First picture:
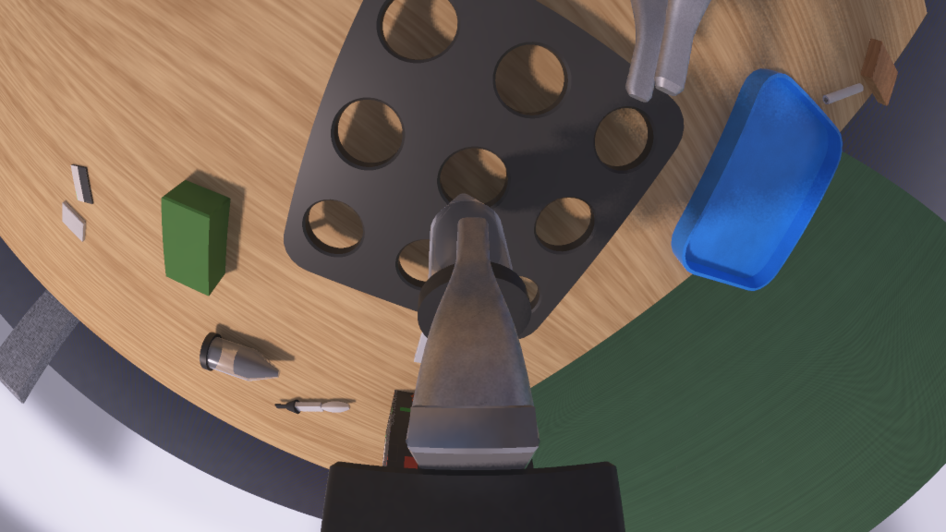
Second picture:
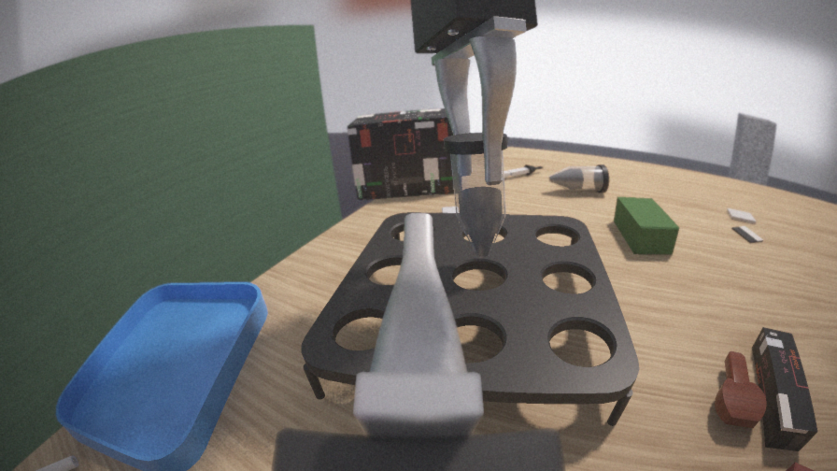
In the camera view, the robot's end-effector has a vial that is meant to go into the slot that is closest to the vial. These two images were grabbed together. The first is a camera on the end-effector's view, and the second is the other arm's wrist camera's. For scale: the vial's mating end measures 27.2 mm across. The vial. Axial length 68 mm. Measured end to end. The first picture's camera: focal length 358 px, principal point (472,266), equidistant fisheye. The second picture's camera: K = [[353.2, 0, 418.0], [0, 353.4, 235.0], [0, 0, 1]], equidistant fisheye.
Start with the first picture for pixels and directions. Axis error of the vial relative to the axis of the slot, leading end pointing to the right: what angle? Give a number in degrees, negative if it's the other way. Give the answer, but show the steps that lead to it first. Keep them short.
Leading end at (463,200)
10 mm back along its center line: (464,212)
If it were straight, that would be at (464,210)
The difference has a component of 0.4 px to the right
At about 2.45 px/mm, that's 0.4 / 2.45 = 0.2 mm
Its back end leans asin(0.2 / 10) = 1° that way, so its leading end points to the left
=> -1
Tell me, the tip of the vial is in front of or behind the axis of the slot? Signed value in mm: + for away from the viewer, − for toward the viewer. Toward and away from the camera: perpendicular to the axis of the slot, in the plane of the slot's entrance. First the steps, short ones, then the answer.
The first picture: leading end at (463,200), slot at (474,181)
The second picture: leading end at (483,255), slot at (479,273)
Let g be the gap along the axis, d the offset away from the first picture's camera, and s the offset to the right in the first picture
s ≈ -5.4 mm
In the first picture it looks 7.4 mm out along the axis: 0.38 g + 0.93 d + 0.04 s = 7.4
In the second picture it looks 10.2 mm out along the axis: 0.83 g + 0.49 d - 0.27 s = 10.2
Solving: g = 7.5 mm, d = 5.1 mm
=> +5.1
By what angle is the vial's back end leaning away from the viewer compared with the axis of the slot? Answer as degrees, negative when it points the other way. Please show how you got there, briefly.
If it were straight, the vial would be seen about 25° from end-on
It's seen about 30° from end-on
Its back end leans 30 - 25 = 5° away from the viewer, so its leading end points toward the viewer
=> +5
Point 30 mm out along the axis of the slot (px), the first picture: (478,211)
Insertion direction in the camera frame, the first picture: [-0.05, -0.58, 0.81]
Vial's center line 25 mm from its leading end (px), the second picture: (481,214)
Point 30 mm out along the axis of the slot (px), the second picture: (479,225)
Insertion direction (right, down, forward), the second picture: [0.08, 0.89, 0.46]
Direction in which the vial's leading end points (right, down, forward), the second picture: [0.12, 0.91, 0.39]
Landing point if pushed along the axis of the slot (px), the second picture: (483,266)
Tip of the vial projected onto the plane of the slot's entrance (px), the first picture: (463,193)
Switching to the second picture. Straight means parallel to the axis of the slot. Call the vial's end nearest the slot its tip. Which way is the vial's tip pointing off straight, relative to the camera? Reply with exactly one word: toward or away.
toward
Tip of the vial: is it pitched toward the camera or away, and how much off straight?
Toward, 4°
